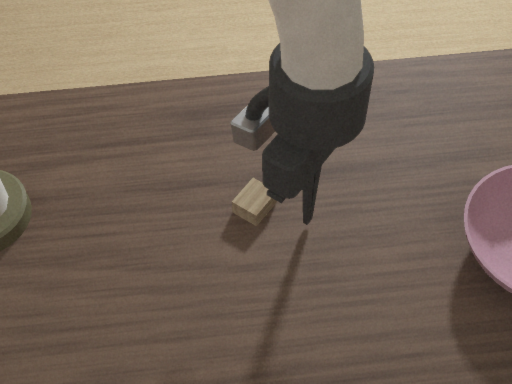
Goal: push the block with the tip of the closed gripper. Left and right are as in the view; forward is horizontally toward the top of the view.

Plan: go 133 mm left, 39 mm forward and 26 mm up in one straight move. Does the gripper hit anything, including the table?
Yes.
